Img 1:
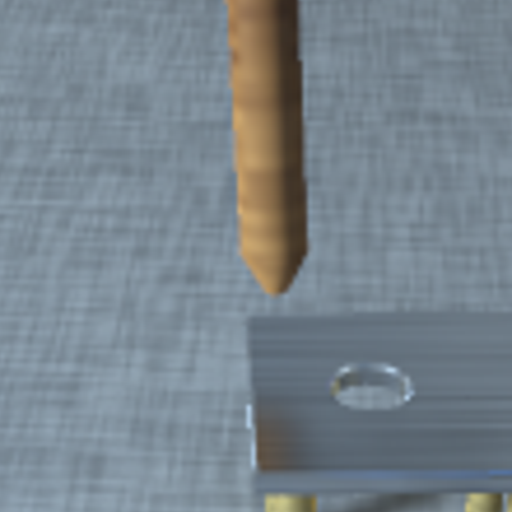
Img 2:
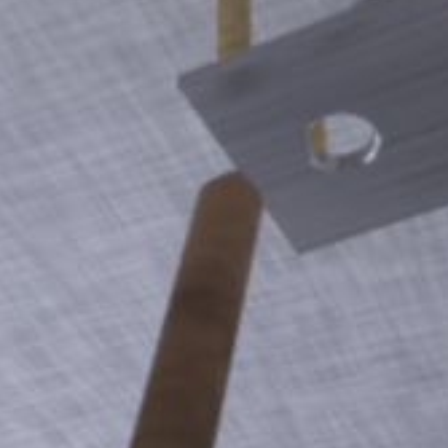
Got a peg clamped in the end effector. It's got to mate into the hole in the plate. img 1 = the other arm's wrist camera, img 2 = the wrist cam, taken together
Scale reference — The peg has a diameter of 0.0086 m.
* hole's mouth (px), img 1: (370, 386)
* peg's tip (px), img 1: (276, 291)
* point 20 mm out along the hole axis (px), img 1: (379, 248)
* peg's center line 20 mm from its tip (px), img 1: (269, 137)
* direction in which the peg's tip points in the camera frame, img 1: [0.08, 0.90, 0.44]
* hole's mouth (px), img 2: (340, 143)
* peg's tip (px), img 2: (235, 179)
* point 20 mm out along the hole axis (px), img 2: (348, 252)
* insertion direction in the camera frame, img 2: [-0.02, -0.73, 0.68]
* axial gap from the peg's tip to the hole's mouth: 9.2 mm
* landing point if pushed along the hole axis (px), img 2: (236, 131)
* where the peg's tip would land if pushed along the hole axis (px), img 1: (274, 351)
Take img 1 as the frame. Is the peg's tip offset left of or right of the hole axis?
left
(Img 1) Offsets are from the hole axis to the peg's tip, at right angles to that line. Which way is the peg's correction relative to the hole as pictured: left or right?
Right
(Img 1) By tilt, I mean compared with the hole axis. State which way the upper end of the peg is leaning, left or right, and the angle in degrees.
Left, 4 degrees
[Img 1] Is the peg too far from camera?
Yes
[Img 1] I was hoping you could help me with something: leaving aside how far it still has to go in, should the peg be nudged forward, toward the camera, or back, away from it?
forward
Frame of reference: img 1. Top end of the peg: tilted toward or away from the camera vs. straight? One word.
away
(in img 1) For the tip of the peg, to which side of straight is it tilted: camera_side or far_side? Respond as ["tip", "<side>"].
["tip", "camera_side"]
